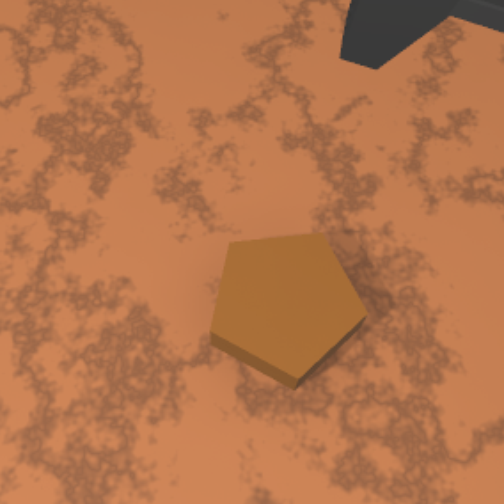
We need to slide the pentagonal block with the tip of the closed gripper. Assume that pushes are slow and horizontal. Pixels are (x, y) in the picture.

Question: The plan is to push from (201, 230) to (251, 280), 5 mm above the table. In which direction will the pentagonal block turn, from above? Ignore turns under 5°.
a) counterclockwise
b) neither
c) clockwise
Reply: b
